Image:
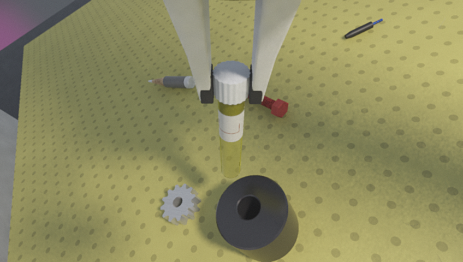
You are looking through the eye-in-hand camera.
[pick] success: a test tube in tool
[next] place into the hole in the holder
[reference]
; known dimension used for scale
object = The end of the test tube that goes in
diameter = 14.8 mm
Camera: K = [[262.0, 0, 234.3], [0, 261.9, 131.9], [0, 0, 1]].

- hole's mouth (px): (248, 207)
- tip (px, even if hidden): (230, 170)
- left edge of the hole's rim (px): (236, 208)
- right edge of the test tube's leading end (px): (239, 170)
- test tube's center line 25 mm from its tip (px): (230, 151)
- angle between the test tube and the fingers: 0 deg
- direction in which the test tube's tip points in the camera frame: [-0.02, 0.63, 0.78]
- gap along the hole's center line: 21.8 mm
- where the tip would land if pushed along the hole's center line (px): (240, 182)
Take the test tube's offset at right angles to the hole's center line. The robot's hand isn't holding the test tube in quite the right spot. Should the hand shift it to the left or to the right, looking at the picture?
It should shift it to the right.
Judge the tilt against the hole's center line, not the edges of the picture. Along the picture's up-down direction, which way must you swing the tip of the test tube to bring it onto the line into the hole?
Upward
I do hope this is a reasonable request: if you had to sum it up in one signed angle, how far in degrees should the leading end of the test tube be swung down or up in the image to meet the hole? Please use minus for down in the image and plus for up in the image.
+2°
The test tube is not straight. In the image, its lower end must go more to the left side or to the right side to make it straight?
right
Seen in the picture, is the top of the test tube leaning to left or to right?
right
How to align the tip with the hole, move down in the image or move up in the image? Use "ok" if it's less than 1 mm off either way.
down
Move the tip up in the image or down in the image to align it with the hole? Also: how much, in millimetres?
22.2 mm down
